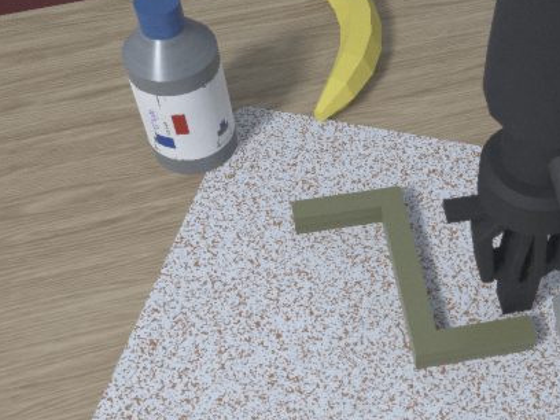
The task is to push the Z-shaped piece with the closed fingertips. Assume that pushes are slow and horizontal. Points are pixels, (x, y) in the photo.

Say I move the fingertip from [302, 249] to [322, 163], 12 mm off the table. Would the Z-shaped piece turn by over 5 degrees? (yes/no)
yes

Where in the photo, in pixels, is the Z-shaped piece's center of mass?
[407, 272]

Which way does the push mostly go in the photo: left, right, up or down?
up
